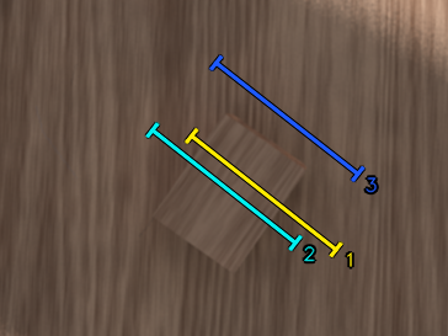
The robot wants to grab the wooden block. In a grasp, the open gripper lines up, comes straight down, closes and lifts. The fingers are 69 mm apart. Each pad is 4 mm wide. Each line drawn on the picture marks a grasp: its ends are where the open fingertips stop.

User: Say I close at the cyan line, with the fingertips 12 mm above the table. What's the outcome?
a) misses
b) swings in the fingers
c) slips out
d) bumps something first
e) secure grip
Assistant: e
